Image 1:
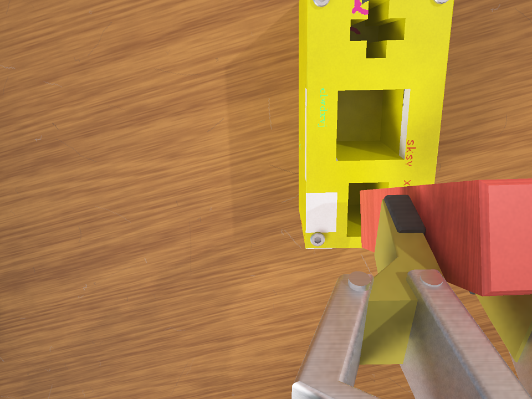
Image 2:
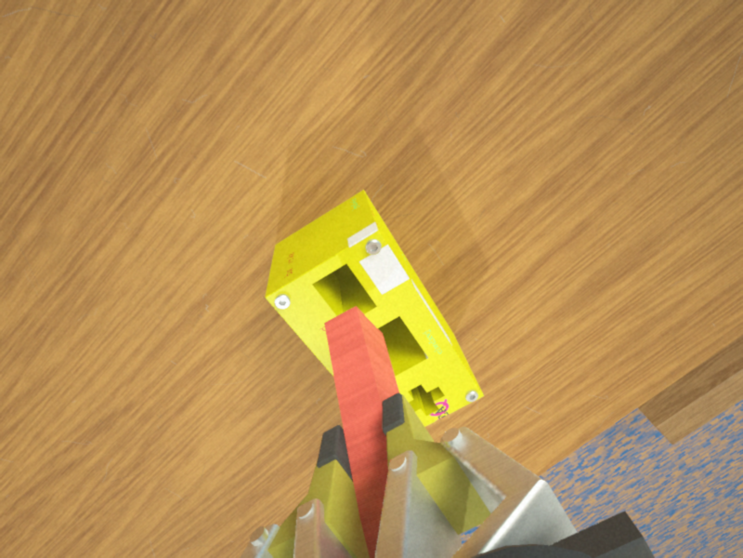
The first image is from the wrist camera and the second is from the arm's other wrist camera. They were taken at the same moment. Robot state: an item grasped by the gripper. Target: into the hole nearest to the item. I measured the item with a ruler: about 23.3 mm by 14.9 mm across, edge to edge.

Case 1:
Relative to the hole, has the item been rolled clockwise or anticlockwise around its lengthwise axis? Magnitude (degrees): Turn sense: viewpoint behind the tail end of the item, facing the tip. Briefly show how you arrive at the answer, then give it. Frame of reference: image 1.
Across its tip, its midline runs from (377, 193) to (378, 243)
Matched to the hole, that would run from (377, 193) to (378, 243)
So it's rolled about 0°
=> 0 degrees
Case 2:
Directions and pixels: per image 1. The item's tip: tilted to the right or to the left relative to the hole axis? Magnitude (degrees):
Left, 3 degrees
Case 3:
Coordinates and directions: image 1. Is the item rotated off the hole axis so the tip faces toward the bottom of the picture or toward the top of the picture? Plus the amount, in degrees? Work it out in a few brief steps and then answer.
Tip at (377, 218)
50 mm back along its center line: (429, 225)
If it were straight, that would be at (416, 277)
The difference has a component of 49.1 px toward the top of the picture
At about 3.07 px/mm, that's 49.1 / 3.07 = 16.0 mm
Its tail end leans asin(16.0 / 50) = 19° that way, so its tip points toward the bottom of the picture
=> Down, 19 degrees
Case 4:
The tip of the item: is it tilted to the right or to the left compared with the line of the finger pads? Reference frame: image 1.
Left
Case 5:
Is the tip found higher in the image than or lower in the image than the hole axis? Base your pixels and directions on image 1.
Higher
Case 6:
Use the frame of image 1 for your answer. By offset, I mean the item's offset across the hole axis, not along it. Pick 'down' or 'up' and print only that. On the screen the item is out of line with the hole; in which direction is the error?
up
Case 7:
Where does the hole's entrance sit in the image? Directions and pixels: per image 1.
(367, 210)
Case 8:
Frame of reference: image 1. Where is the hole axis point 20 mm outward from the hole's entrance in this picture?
(377, 226)
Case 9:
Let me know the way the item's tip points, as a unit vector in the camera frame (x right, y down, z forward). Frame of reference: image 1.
[-0.05, 0.00, 1.00]
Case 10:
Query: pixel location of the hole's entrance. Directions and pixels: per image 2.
(345, 295)
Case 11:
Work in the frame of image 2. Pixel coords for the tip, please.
(353, 326)
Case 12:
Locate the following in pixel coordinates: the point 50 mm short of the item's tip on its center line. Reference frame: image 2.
(381, 440)
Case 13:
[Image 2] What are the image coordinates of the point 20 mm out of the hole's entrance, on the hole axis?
(348, 319)
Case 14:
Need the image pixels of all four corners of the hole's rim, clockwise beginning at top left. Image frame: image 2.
(311, 284), (346, 263), (377, 306), (344, 325)
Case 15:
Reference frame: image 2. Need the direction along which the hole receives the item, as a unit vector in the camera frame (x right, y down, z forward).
[-0.13, -0.47, 0.88]
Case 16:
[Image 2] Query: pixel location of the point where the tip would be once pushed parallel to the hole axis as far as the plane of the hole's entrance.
(350, 301)
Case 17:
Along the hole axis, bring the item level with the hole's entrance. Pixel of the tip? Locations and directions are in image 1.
(367, 202)
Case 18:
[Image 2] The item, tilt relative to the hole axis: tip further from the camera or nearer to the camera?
Nearer
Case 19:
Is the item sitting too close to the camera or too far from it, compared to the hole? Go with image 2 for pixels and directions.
Too far
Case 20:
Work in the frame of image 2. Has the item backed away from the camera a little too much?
Yes
